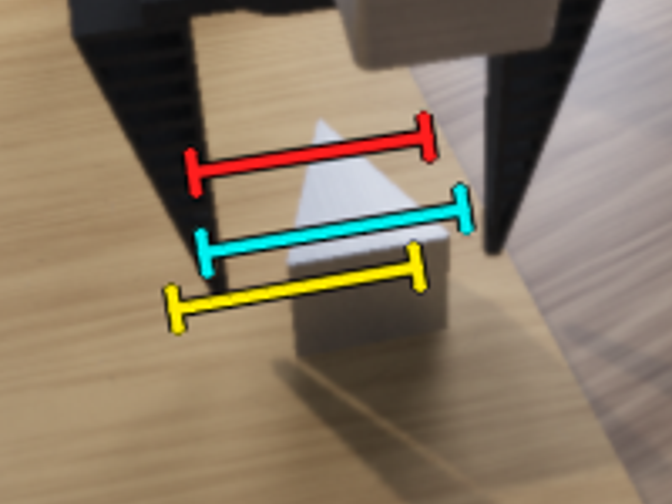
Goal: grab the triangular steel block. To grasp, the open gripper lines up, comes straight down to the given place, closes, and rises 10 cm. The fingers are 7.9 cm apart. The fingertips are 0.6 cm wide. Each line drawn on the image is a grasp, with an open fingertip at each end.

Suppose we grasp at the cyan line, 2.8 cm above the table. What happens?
It's held firmly, and lifts cleanly.
